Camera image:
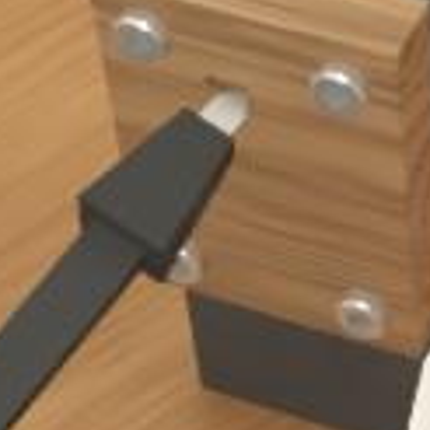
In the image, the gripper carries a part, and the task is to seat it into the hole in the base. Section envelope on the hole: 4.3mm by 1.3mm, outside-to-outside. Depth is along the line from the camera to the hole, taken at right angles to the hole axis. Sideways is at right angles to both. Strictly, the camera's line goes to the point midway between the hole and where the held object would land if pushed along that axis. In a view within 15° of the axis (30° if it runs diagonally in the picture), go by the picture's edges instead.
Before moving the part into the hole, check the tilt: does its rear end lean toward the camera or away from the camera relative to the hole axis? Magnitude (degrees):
away, 14.6°
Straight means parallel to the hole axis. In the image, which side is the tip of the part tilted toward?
Right
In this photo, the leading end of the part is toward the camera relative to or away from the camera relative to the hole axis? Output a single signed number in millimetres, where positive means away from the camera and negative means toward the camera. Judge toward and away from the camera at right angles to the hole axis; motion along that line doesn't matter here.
-2.4
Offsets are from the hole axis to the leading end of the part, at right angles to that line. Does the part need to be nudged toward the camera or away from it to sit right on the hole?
Away from it
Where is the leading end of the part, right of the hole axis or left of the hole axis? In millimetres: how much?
right, 1.6 mm
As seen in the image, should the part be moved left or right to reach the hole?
Left
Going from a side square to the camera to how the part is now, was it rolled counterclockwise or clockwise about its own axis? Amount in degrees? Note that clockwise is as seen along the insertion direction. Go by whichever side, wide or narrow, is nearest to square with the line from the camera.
Hard to tell from this view: probably between 9.0° counterclockwise and 44.0° counterclockwise. I'd look again from closer, or from another side.
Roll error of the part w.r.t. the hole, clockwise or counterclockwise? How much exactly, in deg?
Hard to tell from this view: probably between 19.0° clockwise and 15.0° counterclockwise. A closer look or another angle would help.
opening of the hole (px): (226, 85)
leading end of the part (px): (242, 92)
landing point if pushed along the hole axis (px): (249, 82)
